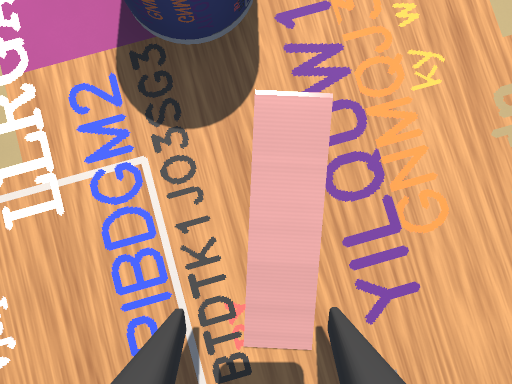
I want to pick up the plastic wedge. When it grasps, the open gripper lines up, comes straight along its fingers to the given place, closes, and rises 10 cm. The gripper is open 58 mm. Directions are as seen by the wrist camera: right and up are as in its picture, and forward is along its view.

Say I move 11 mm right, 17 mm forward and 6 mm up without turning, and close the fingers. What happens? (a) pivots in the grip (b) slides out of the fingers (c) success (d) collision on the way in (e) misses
e

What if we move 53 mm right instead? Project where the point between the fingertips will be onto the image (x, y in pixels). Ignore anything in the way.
[387, 319]

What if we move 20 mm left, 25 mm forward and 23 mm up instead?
[214, 252]
